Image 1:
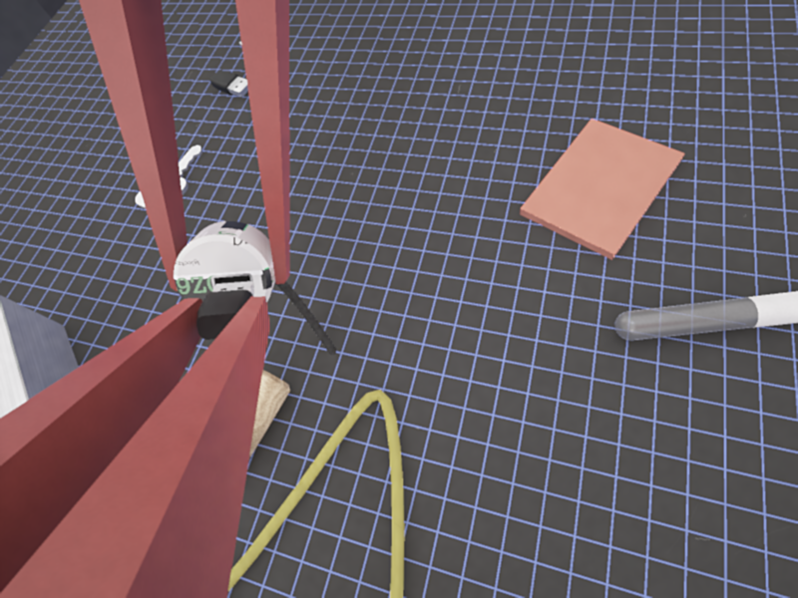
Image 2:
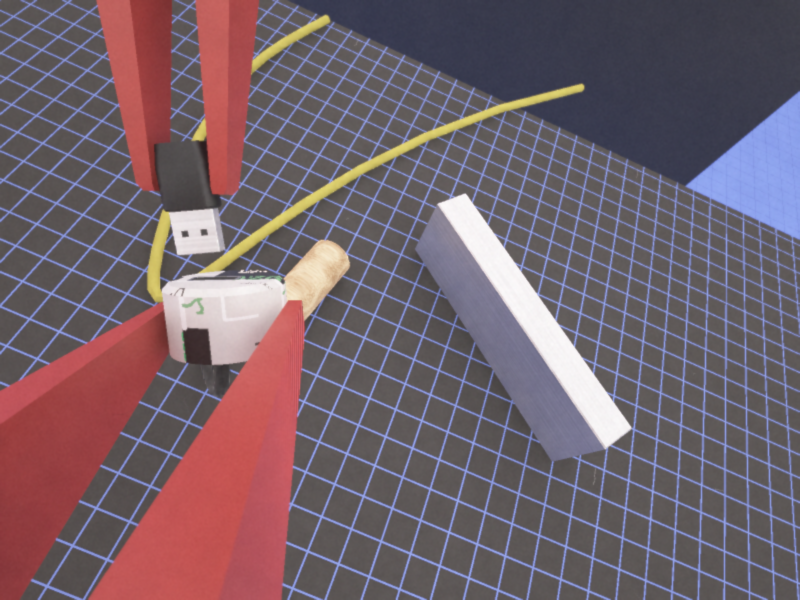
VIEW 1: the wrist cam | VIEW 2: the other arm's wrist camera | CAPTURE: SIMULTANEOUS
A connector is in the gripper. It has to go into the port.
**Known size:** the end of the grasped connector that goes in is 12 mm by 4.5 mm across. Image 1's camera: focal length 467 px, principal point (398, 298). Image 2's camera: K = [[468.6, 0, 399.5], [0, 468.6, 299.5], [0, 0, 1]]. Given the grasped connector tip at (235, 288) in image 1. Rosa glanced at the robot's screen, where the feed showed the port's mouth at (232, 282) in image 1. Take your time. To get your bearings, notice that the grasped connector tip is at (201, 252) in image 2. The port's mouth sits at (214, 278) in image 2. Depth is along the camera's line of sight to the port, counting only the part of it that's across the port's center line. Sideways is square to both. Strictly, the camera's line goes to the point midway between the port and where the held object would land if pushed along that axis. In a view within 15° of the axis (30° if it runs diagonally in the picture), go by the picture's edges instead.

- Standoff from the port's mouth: 0.77 cm
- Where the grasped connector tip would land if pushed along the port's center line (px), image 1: (240, 280)
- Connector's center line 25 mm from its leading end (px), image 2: (184, 160)

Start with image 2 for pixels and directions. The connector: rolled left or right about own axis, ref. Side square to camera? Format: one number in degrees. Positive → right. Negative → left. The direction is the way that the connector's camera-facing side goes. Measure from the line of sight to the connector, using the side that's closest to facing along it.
-23
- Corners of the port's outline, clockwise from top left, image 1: (213, 277), (249, 275), (252, 288), (216, 290)
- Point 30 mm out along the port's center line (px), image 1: (211, 321)

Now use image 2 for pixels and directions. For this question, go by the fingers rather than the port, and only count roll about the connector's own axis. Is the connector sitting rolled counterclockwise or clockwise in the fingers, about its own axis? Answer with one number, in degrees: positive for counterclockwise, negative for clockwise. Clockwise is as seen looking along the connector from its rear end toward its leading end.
0
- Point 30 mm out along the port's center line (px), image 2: (203, 170)

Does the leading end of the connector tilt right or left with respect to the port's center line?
Right

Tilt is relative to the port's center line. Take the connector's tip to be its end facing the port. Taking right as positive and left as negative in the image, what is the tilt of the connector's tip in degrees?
4°
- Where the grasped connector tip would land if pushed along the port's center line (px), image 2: (204, 279)

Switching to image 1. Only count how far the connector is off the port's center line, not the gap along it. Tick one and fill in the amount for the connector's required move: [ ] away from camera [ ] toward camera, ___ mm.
Away from camera, 2.1 mm

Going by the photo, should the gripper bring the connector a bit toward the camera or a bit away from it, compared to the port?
A bit away from the camera, 2.1 mm.
